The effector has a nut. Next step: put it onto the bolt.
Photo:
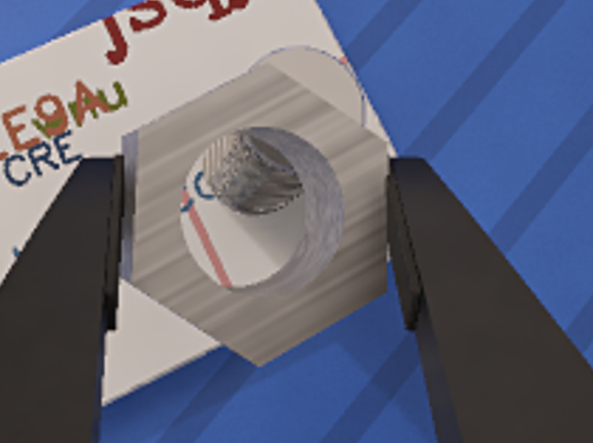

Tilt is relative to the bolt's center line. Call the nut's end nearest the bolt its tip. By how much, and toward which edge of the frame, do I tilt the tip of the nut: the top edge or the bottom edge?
7.4° toward the bottom edge
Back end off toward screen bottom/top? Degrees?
Toward screen bottom, 7.4°
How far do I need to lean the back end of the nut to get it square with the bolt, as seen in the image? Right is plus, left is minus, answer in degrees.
-5.6°
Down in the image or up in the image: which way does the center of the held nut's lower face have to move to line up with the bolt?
up
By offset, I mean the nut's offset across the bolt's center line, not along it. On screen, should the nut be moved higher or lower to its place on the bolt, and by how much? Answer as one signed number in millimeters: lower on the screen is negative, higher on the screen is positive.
+15.2 mm
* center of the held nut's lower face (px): [233, 209]
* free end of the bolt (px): [302, 108]
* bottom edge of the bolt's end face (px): [304, 170]
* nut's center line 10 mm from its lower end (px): [250, 210]
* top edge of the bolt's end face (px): [300, 48]
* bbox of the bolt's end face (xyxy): [240, 48, 362, 170]
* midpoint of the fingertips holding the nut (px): [251, 171]
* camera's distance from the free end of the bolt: 16.7 cm
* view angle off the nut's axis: 12.7 degrees
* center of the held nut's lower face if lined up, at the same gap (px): [307, 102]
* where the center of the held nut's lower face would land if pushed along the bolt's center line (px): [230, 212]
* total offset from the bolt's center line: 18.7 mm
